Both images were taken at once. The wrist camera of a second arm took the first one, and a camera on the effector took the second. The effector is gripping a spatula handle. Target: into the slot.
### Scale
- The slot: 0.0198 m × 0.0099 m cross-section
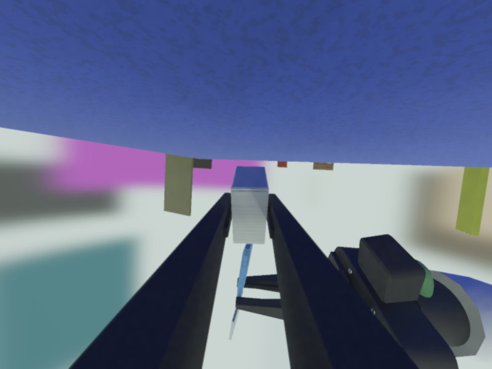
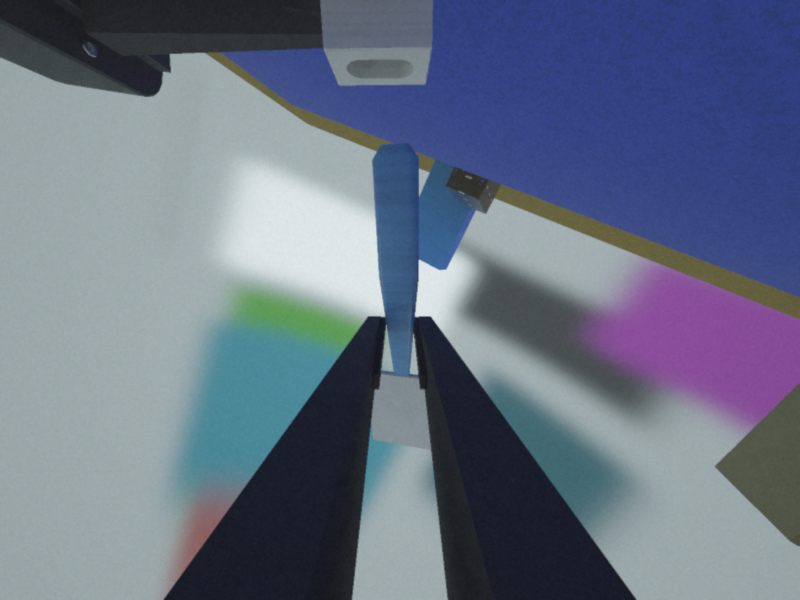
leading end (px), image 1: (248, 244)

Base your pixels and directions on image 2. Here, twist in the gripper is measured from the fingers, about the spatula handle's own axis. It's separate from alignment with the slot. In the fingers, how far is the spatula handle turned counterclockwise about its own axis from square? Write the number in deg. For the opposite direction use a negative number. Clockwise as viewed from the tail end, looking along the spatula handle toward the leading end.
13.7
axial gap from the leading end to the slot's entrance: 20.0 mm
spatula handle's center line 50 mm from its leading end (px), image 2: (399, 294)
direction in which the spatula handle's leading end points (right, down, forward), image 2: [-0.03, -0.93, -0.36]
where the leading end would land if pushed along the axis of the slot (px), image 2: (393, 69)
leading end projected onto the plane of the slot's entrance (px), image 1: (249, 223)

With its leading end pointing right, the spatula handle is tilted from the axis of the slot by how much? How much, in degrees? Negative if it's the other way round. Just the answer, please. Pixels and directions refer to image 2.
-1.2
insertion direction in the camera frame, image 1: [0.01, -0.88, -0.47]

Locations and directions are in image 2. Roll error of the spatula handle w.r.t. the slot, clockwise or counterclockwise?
counterclockwise

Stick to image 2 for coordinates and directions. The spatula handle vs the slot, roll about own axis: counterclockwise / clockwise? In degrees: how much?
counterclockwise, 13.8 deg
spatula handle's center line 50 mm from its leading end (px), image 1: (241, 283)

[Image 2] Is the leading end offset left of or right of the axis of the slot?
right

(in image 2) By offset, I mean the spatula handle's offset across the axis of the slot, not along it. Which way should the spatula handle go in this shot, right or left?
It should go left.
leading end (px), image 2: (394, 144)
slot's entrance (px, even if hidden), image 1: (249, 227)
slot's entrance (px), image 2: (380, 69)

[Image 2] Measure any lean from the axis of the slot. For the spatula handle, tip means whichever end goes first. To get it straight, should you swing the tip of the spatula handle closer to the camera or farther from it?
farther

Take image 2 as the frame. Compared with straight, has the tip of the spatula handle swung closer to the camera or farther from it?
closer

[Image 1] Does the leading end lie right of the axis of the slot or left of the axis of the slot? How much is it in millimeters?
left, 0.1 mm

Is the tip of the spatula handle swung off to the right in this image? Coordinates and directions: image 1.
Yes.

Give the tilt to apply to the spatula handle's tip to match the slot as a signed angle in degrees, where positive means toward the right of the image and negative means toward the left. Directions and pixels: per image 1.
-6.3°
